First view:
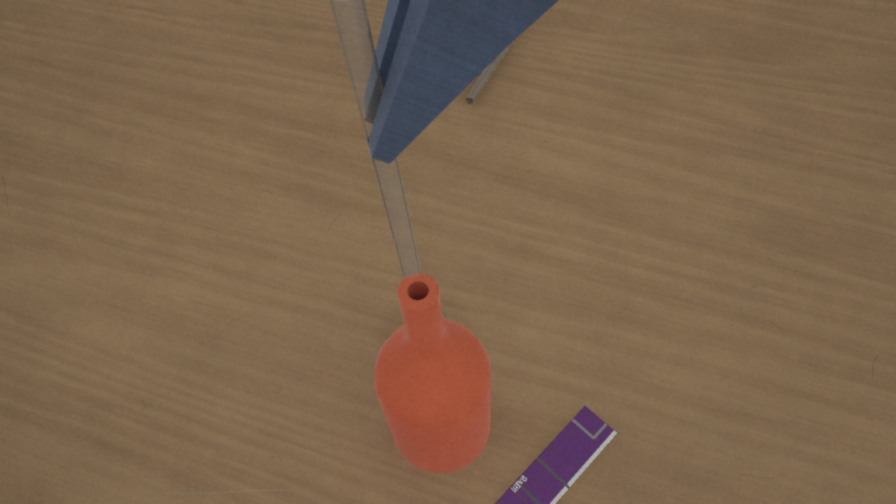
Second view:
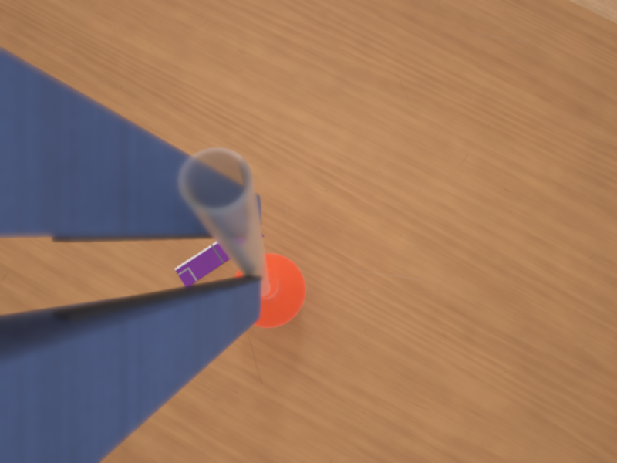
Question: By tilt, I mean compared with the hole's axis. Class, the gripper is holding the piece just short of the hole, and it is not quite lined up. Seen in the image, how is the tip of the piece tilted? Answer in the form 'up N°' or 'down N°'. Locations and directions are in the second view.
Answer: down 2.6°

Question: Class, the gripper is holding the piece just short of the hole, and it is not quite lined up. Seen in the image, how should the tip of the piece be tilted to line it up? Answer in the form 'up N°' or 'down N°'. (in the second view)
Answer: up 2.6°

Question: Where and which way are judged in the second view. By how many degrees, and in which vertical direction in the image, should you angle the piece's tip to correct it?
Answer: 2.6° up

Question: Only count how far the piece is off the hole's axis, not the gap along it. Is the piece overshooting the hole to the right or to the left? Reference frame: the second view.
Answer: right

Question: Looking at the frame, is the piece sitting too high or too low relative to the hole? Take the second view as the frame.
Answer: Too low

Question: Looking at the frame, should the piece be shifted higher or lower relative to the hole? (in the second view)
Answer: Higher

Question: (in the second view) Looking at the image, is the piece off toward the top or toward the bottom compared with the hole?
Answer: It's off toward the bottom of the image.
